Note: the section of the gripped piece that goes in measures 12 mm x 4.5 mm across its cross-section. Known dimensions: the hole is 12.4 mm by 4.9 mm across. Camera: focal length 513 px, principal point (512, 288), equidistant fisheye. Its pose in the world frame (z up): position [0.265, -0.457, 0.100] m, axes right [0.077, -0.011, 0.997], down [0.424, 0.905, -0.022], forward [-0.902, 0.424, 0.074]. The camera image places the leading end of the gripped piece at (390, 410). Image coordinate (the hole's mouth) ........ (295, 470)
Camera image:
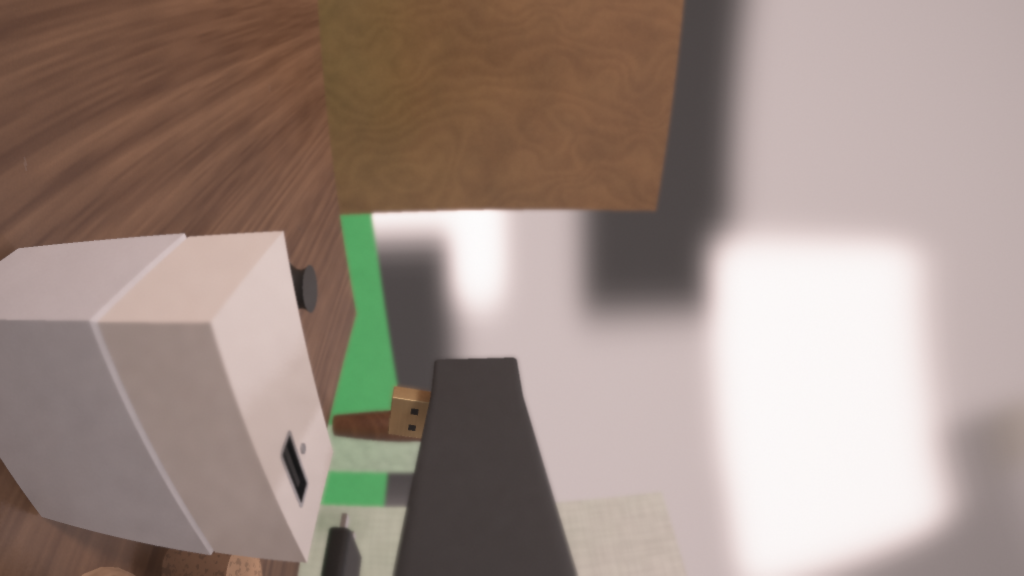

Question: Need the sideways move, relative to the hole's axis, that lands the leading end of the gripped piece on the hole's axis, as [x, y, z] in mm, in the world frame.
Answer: [36.9, -16.1, 0.0]
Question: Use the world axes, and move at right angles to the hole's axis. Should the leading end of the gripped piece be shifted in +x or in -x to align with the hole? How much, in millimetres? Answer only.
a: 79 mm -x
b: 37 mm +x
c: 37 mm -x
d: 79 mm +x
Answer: b
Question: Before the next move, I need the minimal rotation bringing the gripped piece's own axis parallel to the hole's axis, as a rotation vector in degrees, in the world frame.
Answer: [13, 1, 0]
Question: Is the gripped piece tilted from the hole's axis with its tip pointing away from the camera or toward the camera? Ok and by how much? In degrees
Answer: 9° toward
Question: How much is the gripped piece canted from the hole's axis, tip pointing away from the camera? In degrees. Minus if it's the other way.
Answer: -9
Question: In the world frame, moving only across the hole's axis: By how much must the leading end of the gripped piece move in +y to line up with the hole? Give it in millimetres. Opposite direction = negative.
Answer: -16
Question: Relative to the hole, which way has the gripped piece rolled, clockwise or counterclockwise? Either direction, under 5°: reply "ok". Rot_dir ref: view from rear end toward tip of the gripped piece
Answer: ok
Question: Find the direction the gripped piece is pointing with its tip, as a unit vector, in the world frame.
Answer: [0.02, -0.22, -0.98]
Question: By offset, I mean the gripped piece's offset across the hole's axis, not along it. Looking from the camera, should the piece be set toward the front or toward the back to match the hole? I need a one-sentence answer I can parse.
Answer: It should be set toward the front.
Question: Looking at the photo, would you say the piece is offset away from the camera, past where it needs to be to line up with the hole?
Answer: Yes
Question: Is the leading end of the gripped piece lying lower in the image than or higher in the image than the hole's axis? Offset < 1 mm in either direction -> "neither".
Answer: higher
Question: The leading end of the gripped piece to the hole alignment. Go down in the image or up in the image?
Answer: down
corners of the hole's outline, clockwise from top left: (289, 433), (306, 483), (301, 504), (281, 455)
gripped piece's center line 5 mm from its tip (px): (411, 413)
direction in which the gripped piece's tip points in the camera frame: [-0.97, -0.17, -0.18]
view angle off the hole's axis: 70°
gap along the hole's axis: 10 mm
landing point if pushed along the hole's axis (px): (348, 409)
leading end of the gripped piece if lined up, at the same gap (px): (353, 472)
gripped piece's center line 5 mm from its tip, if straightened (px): (411, 409)
